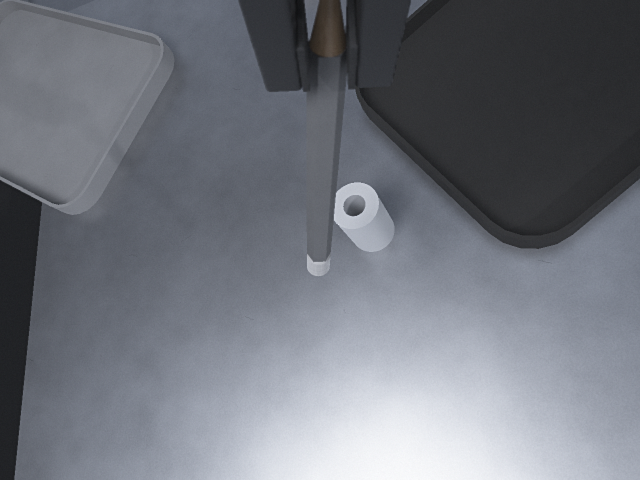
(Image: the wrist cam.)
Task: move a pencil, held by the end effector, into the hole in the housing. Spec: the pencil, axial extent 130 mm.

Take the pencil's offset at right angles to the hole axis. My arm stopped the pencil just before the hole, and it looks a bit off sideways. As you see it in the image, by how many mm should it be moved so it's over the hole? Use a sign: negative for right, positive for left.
-4.4 mm

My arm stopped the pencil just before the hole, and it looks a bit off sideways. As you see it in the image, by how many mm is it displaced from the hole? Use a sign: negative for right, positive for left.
+4.4 mm

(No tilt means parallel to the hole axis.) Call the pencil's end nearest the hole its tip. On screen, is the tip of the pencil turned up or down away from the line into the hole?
down

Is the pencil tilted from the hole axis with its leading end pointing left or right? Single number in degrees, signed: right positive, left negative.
-20

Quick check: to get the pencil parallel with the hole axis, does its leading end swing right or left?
Right

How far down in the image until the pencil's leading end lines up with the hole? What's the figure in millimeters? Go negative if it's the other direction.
-43.5

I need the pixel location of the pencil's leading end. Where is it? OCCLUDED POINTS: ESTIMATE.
(318, 266)

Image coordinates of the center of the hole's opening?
(354, 205)

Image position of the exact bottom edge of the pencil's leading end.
(318, 274)

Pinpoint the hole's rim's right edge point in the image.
(365, 203)

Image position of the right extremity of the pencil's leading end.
(327, 267)

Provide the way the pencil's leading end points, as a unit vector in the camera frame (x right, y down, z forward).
[-0.02, 0.47, 0.88]

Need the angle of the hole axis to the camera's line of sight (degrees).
27

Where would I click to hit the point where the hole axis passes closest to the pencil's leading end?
(327, 169)

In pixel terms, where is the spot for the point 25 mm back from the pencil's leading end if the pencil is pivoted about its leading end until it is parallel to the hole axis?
(295, 248)

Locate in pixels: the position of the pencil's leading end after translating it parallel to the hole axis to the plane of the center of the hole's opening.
(347, 289)
